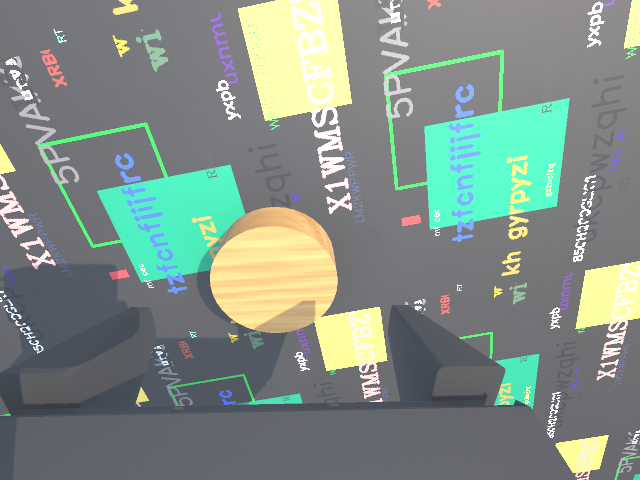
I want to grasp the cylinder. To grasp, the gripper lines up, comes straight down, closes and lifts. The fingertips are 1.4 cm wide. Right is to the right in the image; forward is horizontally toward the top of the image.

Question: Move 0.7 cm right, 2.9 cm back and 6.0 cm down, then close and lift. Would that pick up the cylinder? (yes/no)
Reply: no

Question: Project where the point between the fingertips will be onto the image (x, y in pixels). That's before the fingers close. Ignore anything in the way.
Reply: [297, 290]
